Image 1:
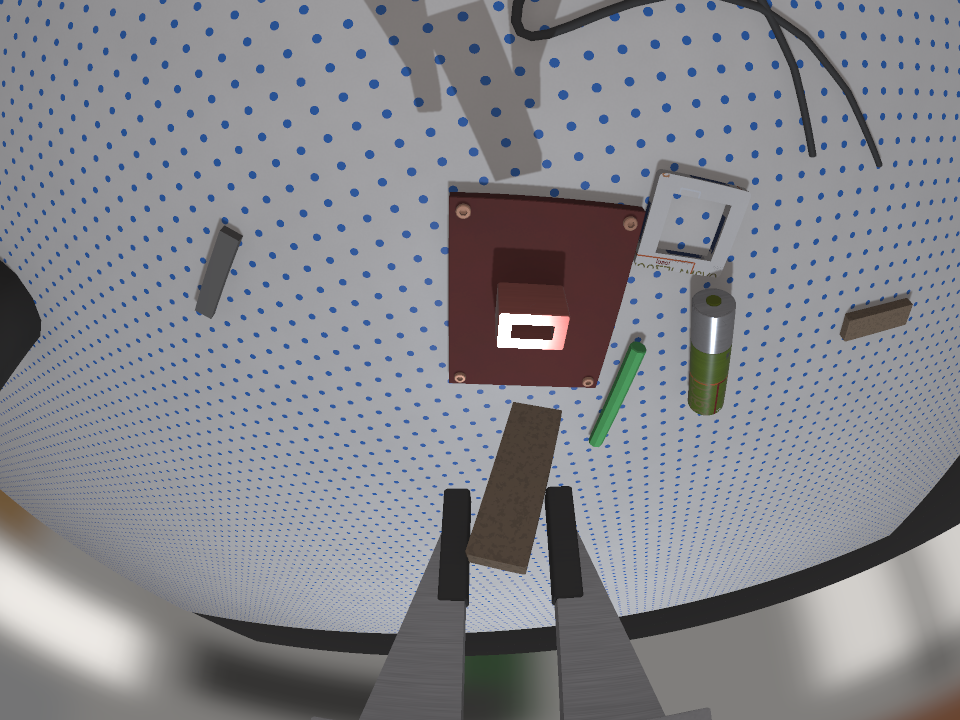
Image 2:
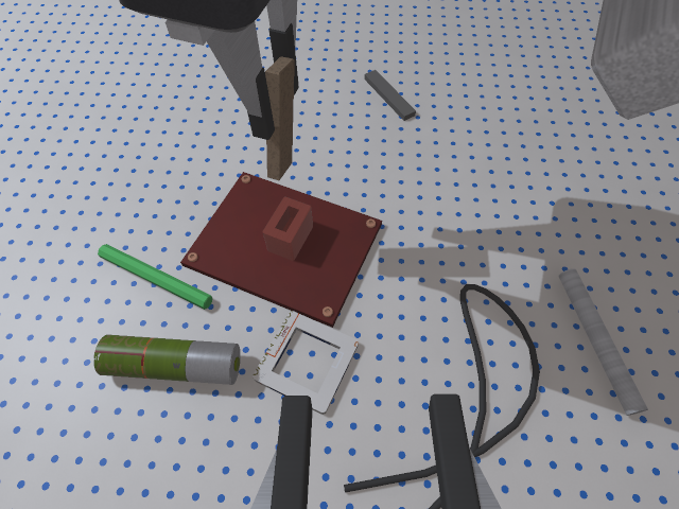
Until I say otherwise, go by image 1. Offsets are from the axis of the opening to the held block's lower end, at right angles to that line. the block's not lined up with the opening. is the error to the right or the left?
to the left
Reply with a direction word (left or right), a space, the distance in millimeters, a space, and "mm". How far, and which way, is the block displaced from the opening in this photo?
left 1.4 mm
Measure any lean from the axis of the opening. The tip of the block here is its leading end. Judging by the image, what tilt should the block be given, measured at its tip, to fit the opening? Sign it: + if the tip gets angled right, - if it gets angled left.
-15°
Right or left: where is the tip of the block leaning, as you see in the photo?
right
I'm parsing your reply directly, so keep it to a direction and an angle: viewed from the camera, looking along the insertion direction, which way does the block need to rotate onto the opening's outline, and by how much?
clockwise 5°
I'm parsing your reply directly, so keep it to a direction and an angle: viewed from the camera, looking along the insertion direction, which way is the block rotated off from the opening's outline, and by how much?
counterclockwise 5°
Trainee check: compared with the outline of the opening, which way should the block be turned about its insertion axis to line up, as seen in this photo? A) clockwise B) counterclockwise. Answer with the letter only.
A
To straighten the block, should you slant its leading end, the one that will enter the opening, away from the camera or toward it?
toward
